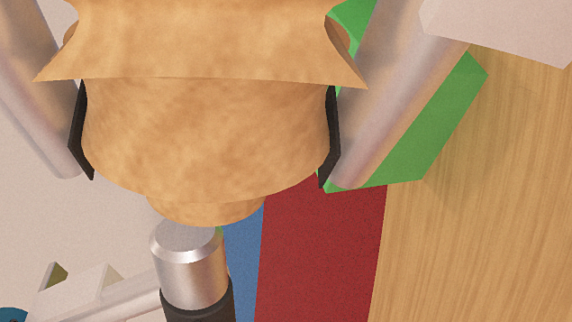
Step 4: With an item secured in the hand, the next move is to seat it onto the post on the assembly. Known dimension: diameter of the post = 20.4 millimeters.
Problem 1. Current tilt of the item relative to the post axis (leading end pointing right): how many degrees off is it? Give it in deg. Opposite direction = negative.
-6
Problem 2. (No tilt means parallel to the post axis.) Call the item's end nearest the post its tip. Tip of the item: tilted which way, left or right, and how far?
6° to the left
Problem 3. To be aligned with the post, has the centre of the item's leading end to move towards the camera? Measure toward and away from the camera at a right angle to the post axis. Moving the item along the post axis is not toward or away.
no
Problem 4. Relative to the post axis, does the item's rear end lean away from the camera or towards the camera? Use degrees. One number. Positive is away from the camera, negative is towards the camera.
-4
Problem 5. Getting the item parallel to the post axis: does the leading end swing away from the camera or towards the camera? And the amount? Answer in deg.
towards, 4°
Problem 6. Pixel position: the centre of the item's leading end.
(205, 185)
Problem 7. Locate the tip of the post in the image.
(184, 230)
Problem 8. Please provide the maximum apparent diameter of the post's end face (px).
61 px
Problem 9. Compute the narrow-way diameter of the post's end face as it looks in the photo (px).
40 px
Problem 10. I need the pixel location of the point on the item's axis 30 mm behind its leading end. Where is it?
(206, 56)
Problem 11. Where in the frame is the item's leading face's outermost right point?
(265, 180)
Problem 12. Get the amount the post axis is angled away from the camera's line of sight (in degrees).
49°
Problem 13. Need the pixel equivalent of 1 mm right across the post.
3.7
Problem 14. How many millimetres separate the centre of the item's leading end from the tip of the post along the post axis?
21 mm
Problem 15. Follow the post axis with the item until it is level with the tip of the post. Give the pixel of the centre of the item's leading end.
(214, 252)
